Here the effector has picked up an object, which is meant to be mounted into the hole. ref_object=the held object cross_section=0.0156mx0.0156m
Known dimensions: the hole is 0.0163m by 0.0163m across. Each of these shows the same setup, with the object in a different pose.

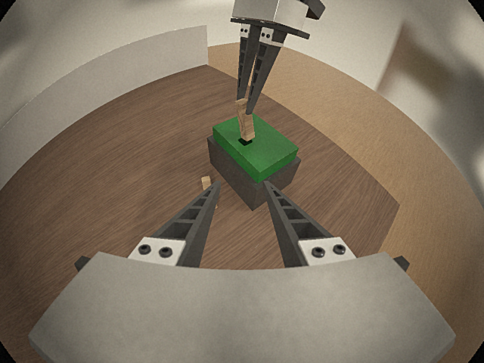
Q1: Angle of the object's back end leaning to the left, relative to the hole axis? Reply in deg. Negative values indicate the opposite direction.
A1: 11.4
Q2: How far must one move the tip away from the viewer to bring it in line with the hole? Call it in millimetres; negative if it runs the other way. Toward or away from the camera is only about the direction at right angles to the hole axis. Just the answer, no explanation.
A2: -4.4
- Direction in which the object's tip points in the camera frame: [0.15, 0.67, 0.73]

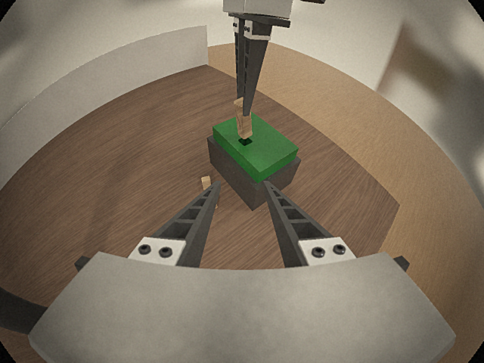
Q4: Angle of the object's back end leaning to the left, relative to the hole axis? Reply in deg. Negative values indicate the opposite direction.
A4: 6.7
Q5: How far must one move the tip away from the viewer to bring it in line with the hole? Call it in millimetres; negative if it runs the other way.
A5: -1.6
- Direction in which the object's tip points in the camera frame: [0.08, 0.48, 0.87]

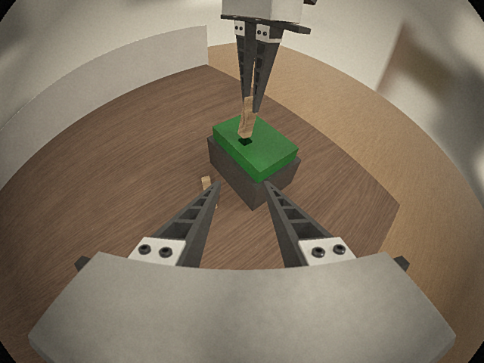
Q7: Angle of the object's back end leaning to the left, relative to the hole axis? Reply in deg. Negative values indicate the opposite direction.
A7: -6.8
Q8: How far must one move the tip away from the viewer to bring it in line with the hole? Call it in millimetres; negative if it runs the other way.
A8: -5.1
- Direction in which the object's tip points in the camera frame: [-0.17, 0.63, 0.76]

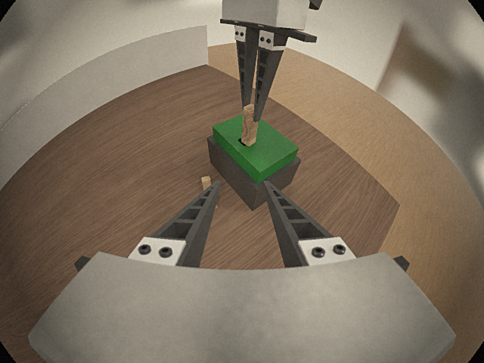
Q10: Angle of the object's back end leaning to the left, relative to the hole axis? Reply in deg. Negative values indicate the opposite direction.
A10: 0.0
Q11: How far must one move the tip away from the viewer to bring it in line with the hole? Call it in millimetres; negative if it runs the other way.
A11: 3.0
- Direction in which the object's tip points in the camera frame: [-0.04, 0.56, 0.83]

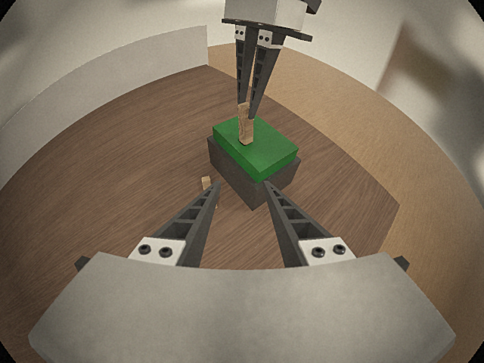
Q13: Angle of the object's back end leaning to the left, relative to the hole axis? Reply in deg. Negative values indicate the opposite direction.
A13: 3.9
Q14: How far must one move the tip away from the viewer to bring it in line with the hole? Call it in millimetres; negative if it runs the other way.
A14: 1.4
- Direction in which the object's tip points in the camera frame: [0.02, 0.63, 0.78]

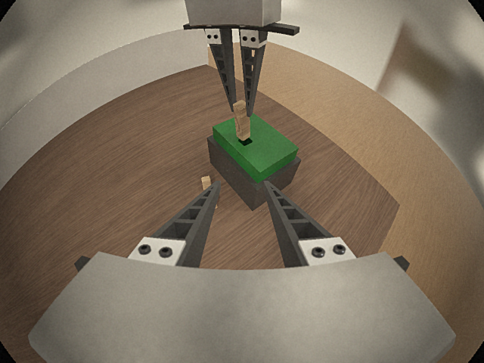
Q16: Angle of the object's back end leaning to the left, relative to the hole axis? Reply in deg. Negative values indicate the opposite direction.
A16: 5.3
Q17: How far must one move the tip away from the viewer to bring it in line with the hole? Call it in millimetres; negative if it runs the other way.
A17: -5.7
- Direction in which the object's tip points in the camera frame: [0.06, 0.48, 0.88]

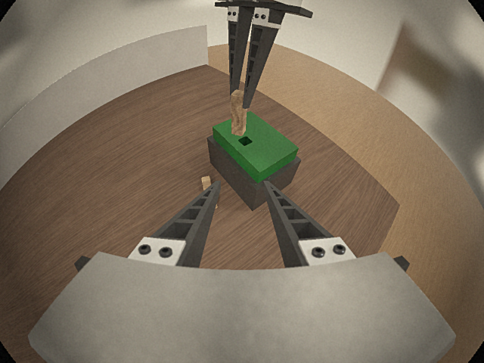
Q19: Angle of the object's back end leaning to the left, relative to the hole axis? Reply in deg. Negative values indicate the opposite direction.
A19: 0.8
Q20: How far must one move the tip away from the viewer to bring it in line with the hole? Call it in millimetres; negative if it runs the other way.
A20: 8.4
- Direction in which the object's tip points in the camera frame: [-0.03, 0.58, 0.82]
